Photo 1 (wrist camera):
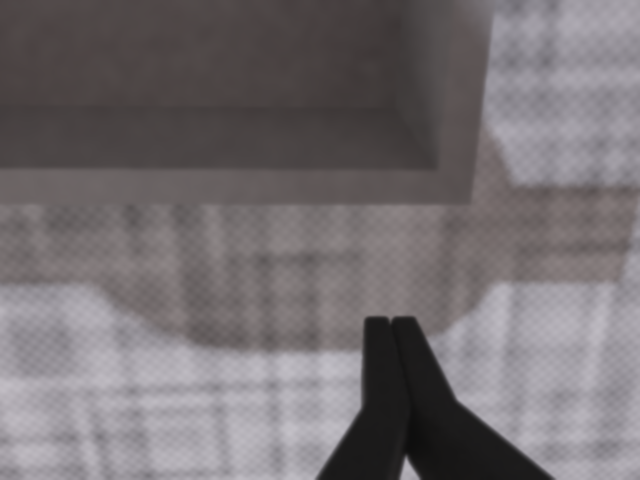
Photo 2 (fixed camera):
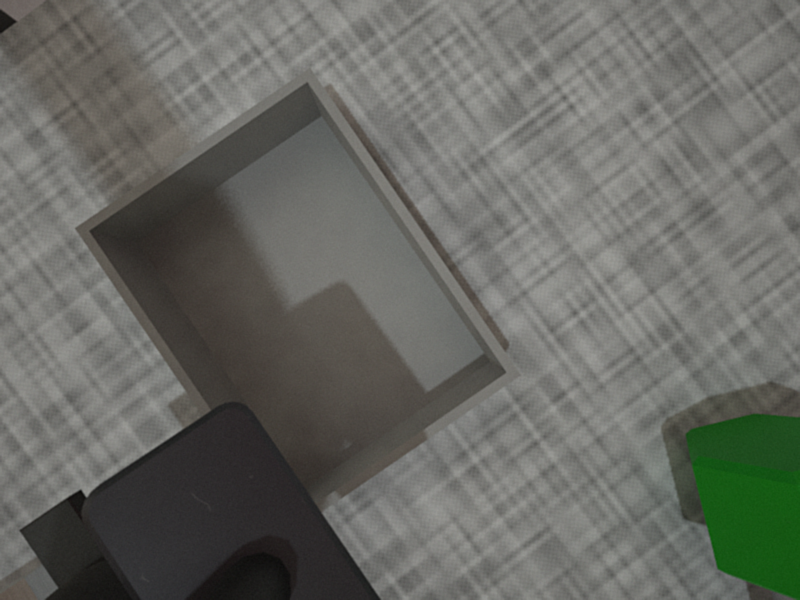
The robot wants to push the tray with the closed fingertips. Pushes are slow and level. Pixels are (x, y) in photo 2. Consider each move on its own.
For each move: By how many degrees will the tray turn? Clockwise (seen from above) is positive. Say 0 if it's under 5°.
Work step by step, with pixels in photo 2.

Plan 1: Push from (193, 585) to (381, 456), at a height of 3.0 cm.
Center of mass: (309, 301)
Looking along the push, its line passes 7.0 cm right of the center of mass.
Pushing on the right turns it counterclockwise.
Answer: -24

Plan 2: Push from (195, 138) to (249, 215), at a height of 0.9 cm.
Center of mass: (309, 301)
Looking along the push, its line passes 0.1 cm right of the center of mass.
That leaves almost no lever to turn it.
Answer: 0

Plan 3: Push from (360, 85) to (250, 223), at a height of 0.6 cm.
Center of mass: (309, 301)
Looking along the push, its line passes 4.4 cm right of the center of mass.
Pushing on the right turns it counterclockwise.
Answer: -30
